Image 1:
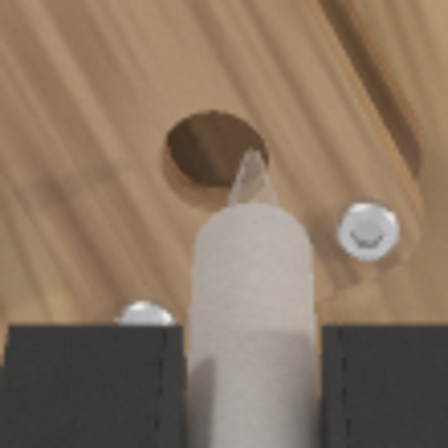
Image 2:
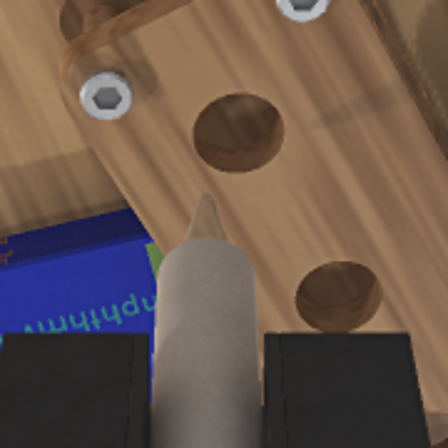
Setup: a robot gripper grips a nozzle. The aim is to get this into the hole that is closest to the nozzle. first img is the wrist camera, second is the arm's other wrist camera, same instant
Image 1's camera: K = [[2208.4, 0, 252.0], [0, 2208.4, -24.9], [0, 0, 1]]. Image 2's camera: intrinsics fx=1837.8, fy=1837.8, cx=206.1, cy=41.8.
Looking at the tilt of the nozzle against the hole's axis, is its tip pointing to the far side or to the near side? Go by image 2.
Far side
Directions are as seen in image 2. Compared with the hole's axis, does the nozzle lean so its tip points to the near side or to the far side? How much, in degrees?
5° to the far side
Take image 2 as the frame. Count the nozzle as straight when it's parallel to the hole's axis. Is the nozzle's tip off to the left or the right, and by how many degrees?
The right, 4°
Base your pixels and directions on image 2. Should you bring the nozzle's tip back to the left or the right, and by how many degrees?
The left, 4°
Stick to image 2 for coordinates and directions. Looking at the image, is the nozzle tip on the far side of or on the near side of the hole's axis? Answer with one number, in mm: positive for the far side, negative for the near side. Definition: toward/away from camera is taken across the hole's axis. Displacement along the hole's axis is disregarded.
3.4
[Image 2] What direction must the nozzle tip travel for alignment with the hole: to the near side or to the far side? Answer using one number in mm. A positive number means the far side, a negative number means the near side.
-3.4
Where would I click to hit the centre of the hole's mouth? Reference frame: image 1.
(214, 161)
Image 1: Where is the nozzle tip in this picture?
(252, 156)
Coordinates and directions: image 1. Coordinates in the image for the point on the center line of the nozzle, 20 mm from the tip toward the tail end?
(252, 256)
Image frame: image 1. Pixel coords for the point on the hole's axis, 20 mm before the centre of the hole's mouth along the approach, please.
(194, 243)
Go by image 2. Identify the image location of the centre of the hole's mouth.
(238, 133)
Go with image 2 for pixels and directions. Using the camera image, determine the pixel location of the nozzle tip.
(206, 198)
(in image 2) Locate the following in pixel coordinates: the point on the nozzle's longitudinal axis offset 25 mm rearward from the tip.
(206, 305)
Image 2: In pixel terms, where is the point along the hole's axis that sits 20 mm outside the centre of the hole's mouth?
(255, 221)
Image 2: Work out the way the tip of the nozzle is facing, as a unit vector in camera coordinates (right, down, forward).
[0.00, -0.39, 0.92]
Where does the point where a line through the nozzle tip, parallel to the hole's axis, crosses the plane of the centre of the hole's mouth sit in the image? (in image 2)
(201, 164)
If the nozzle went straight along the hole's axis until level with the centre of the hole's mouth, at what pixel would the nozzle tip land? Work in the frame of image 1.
(258, 126)
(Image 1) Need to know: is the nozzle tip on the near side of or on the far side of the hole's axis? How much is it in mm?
5.0 mm to the near side
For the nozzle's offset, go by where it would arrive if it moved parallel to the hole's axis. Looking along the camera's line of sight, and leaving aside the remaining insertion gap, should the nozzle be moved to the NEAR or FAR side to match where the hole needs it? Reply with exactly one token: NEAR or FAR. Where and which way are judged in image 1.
FAR
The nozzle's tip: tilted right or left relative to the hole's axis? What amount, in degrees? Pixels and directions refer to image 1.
5° left
